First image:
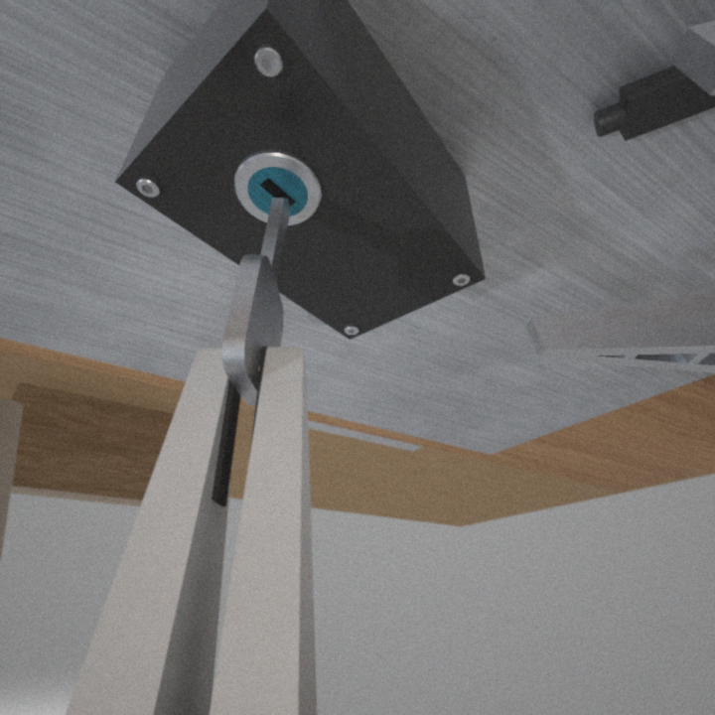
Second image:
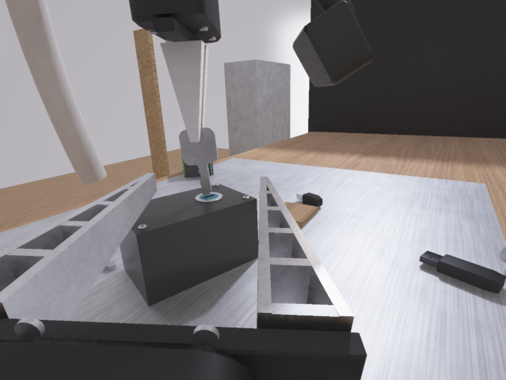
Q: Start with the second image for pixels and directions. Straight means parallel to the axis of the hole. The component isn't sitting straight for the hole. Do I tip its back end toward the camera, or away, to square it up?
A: Toward

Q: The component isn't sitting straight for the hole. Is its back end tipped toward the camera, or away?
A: Away

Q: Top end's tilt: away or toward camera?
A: away

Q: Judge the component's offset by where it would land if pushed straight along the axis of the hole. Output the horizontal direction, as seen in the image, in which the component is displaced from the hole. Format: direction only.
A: left

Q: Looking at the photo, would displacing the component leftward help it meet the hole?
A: No

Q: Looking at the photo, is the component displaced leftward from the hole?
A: Yes

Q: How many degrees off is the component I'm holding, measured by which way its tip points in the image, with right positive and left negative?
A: 4°

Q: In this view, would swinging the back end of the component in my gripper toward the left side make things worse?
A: Yes

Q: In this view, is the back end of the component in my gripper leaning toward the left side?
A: Yes

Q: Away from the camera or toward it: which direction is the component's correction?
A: Away from the camera.
